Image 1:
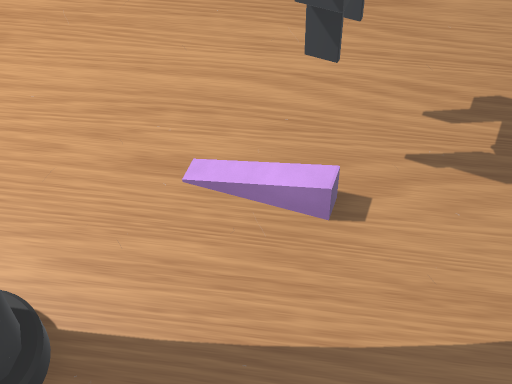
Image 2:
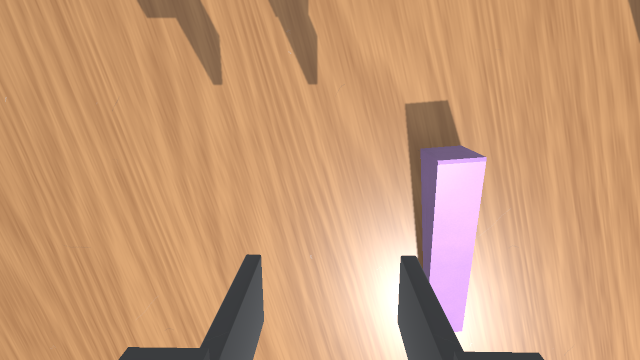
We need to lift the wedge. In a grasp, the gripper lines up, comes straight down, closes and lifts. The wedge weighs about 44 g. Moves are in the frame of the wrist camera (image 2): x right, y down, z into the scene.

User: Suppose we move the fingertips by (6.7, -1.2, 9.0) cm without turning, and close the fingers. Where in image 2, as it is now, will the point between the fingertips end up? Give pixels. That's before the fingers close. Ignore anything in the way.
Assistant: (448, 220)

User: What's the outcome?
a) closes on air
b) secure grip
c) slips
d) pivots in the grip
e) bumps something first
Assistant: b

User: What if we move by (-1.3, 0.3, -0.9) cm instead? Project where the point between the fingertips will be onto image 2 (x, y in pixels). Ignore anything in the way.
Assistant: (287, 308)

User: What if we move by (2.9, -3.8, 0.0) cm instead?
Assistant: (424, 164)

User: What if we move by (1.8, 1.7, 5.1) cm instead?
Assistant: (366, 293)

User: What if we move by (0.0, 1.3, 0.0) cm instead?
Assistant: (330, 329)

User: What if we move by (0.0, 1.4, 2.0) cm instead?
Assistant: (329, 310)

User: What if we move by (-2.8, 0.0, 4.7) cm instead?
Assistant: (262, 257)

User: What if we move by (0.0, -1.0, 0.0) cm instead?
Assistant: (330, 255)

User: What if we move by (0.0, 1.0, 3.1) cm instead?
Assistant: (328, 290)
